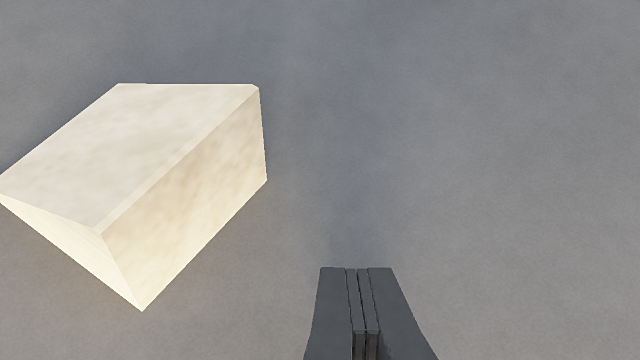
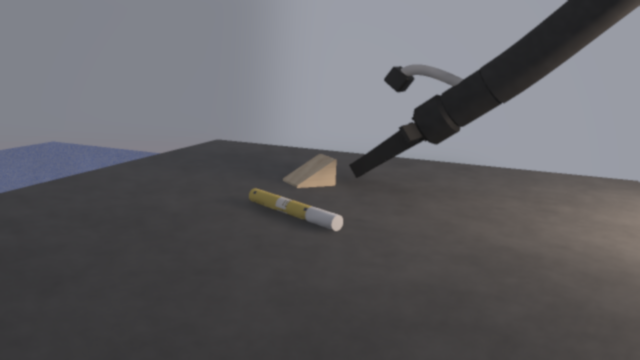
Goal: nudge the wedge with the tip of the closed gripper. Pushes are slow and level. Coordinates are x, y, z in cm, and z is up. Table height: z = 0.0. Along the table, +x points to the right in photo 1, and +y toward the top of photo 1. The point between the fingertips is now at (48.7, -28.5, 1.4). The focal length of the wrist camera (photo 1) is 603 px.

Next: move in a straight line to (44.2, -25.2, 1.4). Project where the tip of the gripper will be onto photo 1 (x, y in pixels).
(161, 185)

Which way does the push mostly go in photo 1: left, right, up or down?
left

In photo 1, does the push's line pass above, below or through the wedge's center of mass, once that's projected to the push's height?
Through it

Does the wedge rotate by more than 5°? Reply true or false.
false

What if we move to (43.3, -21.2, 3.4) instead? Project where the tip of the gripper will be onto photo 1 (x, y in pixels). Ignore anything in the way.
(134, 7)

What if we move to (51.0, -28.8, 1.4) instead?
(463, 326)

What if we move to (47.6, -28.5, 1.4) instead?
(299, 312)

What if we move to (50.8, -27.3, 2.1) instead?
(453, 248)
